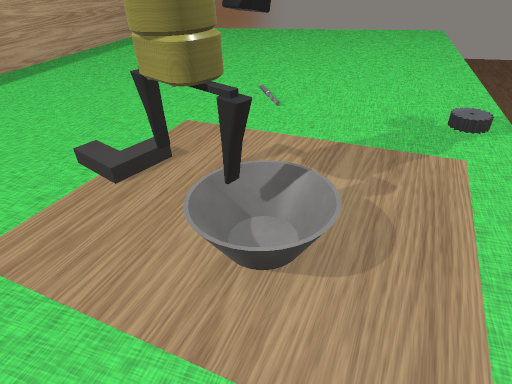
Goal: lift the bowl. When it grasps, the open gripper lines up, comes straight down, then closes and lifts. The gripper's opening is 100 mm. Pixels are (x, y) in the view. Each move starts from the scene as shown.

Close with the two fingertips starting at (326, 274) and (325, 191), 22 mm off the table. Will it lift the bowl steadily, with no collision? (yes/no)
no

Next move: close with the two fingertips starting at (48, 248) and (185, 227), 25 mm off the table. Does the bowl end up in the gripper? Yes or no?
No

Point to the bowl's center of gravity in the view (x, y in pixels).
(262, 222)
